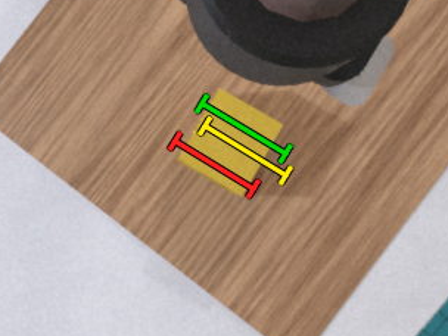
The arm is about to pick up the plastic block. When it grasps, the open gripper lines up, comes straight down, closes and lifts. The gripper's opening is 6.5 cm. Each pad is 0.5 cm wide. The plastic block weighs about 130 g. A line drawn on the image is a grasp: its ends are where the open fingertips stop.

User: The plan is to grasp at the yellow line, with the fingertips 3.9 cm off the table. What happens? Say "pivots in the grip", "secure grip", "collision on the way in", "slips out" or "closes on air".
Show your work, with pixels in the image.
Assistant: Open fingertips: (204, 125) and (285, 175)
Way in: a finger hits the plastic block at (206, 121).
Answer: collision on the way in
